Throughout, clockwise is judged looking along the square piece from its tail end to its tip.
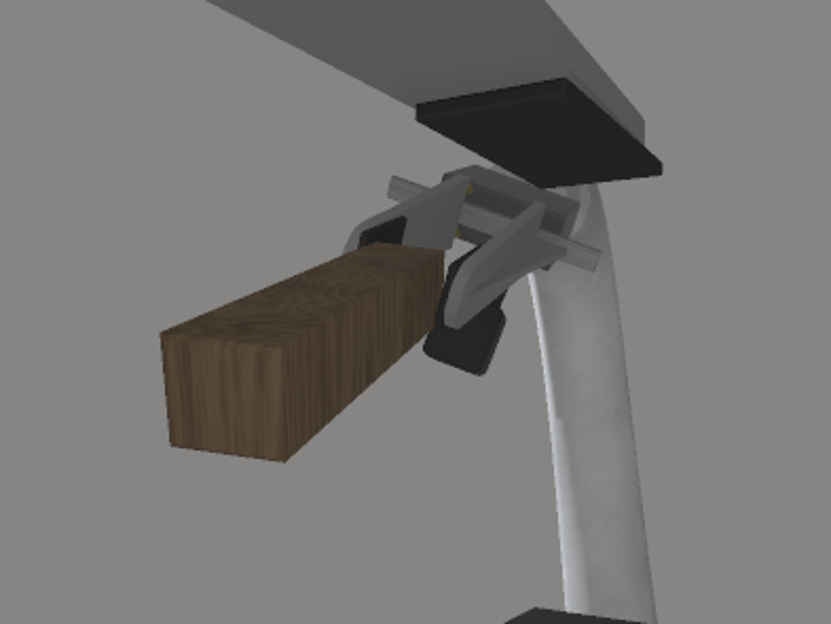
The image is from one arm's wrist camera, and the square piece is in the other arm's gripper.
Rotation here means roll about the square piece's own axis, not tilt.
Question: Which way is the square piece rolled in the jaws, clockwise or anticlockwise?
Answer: clockwise
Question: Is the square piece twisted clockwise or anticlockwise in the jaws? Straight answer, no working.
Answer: clockwise
